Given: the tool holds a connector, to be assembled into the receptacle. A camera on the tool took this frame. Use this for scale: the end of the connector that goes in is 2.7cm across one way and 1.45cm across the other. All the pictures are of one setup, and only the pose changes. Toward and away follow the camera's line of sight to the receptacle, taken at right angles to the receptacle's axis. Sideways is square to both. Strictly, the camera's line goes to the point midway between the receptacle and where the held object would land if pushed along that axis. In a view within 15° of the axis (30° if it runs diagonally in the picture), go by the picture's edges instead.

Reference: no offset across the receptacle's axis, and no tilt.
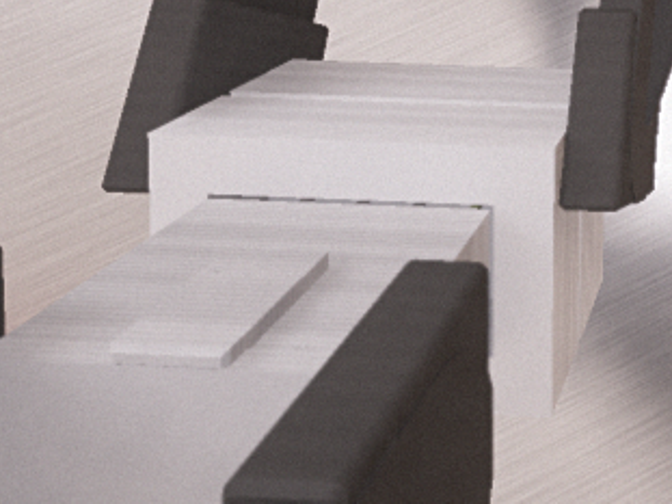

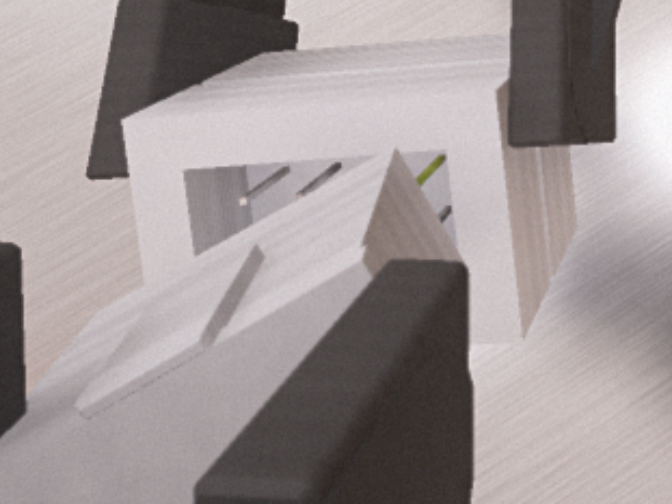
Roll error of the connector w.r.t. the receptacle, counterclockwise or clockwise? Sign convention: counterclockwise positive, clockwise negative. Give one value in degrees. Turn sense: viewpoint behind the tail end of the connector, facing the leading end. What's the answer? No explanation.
21
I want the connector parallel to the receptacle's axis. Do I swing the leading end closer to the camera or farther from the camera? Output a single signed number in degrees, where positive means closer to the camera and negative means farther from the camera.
14

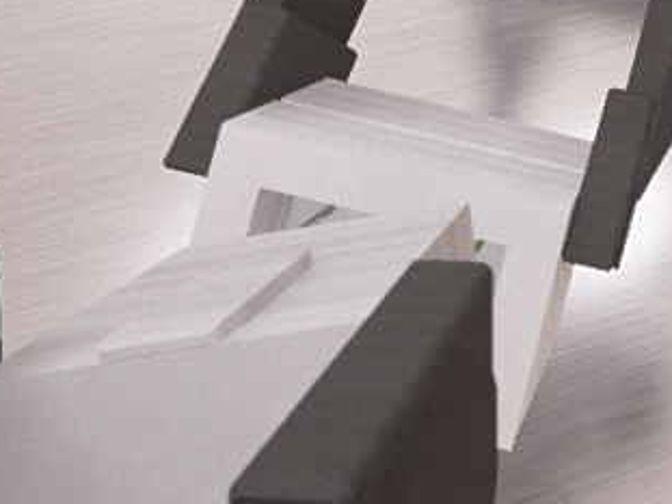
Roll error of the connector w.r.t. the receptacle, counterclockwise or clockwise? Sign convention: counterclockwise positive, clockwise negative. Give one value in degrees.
22
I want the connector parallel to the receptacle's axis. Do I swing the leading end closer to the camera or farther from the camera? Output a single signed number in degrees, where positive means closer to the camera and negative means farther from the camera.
0

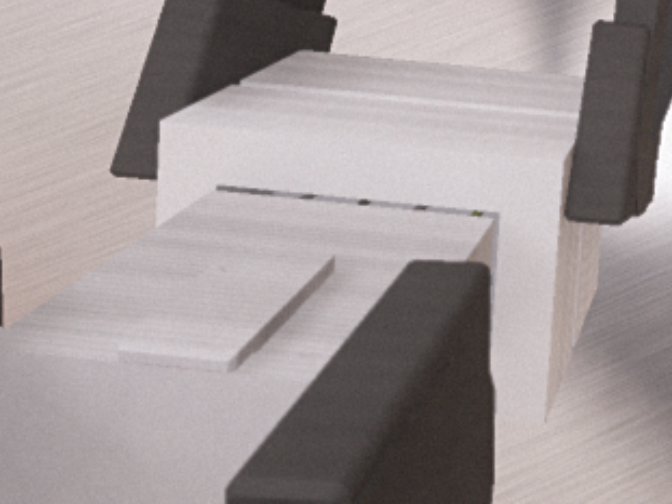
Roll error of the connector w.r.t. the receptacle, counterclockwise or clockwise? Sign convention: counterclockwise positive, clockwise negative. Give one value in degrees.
0
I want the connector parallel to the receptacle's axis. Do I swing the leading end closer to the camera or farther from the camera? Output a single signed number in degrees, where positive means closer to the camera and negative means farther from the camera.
0

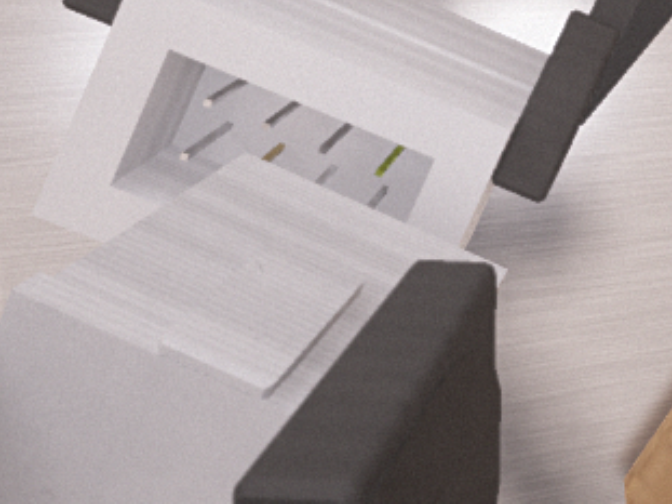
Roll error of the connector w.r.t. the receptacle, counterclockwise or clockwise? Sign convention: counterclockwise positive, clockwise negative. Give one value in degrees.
1

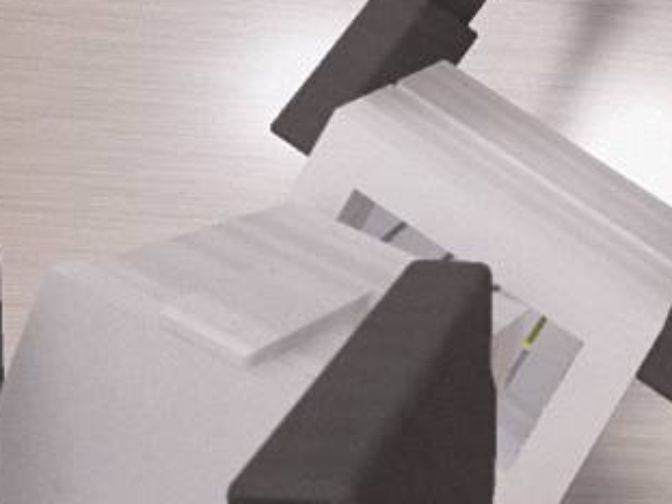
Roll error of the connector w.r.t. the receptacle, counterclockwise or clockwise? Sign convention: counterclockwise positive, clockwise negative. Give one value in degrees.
15
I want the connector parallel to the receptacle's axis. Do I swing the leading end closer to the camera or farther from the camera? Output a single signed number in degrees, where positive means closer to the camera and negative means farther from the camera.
2

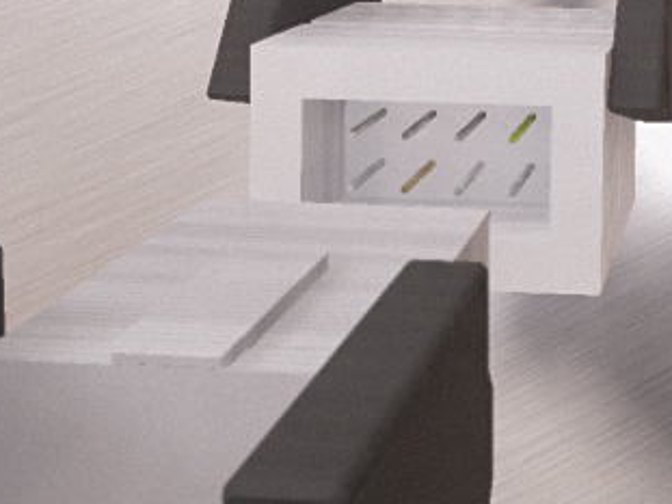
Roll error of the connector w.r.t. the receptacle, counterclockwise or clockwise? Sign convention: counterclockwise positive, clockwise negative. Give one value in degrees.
0
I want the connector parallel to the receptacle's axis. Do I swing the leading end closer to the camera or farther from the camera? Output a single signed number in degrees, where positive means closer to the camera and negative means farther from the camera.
-2

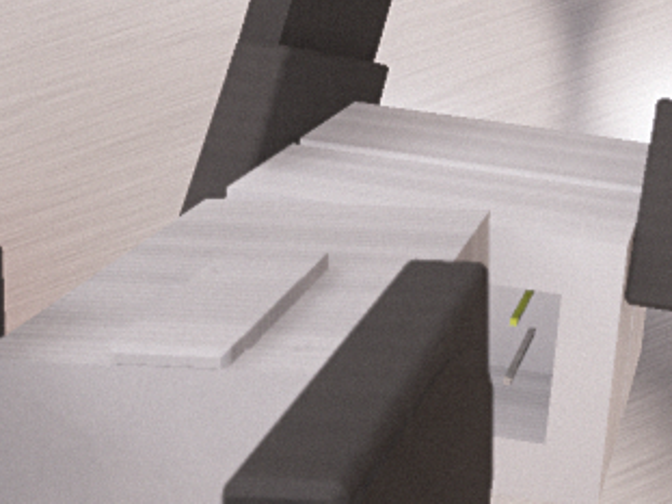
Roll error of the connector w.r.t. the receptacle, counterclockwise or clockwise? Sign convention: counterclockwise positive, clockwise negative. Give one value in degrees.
5
